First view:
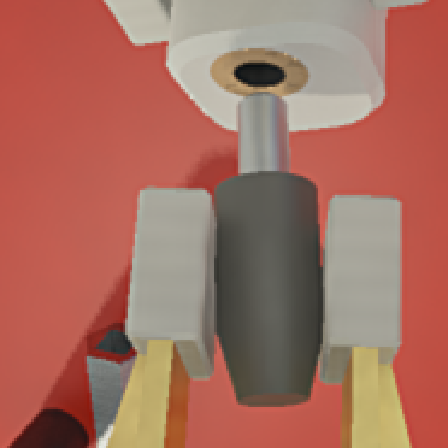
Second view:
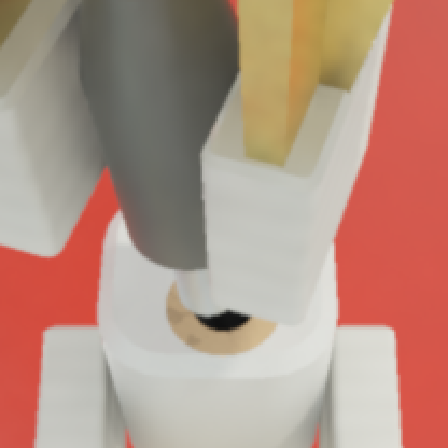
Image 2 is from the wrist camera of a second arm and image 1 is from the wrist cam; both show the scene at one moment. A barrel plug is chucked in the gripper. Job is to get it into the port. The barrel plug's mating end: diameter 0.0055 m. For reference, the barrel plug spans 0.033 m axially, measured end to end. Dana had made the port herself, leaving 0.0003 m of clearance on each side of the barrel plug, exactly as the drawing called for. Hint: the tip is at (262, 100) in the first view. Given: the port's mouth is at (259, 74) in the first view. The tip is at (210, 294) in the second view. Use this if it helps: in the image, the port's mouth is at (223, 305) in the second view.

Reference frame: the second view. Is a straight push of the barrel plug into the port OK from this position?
No. Tilt the barrel plug's rear end 4.4° right, pivoting on its tip. Shift the barrel plug 1 mm right and 2 mm away from the camera. Then slide it straight in.
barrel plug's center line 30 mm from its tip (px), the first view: (272, 369)
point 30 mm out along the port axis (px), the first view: (245, 333)
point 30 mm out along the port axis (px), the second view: (214, 50)
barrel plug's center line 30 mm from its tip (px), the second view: (153, 5)
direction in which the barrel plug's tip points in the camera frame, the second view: [0.08, 0.48, 0.88]
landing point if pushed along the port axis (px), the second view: (211, 319)
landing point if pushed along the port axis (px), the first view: (264, 66)
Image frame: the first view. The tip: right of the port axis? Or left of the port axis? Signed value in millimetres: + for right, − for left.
0
